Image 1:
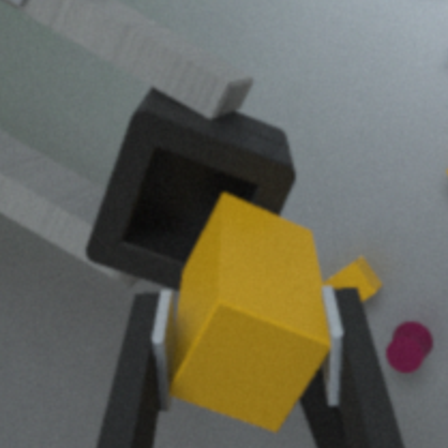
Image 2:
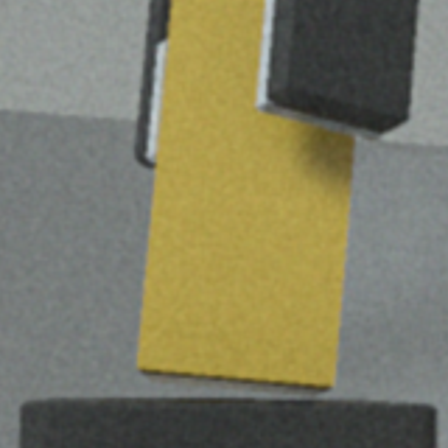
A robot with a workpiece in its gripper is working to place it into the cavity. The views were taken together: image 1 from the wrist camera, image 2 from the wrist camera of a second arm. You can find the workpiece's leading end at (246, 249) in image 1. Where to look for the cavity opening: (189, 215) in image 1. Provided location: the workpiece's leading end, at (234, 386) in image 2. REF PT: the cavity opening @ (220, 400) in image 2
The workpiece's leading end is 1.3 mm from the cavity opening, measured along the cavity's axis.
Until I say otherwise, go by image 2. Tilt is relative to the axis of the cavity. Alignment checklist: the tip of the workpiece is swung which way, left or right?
left
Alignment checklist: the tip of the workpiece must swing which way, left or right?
right
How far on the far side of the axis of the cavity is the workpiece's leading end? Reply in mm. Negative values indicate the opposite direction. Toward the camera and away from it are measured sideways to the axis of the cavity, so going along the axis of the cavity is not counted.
13
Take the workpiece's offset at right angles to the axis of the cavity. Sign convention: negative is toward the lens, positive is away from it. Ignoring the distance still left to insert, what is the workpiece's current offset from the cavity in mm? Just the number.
13
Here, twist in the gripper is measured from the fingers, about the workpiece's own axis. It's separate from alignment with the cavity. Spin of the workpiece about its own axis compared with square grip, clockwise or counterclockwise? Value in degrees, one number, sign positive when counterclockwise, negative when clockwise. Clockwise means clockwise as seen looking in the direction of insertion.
-27
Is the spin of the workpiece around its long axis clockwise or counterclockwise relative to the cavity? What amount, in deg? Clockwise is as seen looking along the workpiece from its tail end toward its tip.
Clockwise, 4°
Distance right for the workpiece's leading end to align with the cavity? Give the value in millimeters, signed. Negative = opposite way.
-1
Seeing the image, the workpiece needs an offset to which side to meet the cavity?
The left
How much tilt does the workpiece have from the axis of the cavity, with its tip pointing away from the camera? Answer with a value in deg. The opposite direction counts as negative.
-3
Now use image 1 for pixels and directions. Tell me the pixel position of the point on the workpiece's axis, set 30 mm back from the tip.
(248, 337)
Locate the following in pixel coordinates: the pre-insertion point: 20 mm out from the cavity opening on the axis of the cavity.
(181, 255)
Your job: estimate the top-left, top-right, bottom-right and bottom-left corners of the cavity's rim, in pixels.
(156, 149), (257, 187), (220, 276), (122, 242)
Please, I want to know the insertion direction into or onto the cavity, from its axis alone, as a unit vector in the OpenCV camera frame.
[-0.07, -0.36, 0.93]
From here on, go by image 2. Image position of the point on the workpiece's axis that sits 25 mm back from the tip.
(255, 154)
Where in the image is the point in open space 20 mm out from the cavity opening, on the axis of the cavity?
(222, 186)
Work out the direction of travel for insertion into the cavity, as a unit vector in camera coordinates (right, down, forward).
[-0.01, 1.00, -0.02]
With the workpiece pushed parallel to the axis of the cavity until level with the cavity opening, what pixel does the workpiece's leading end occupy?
(233, 398)
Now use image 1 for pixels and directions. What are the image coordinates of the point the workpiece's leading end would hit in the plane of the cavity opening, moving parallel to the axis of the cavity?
(246, 247)
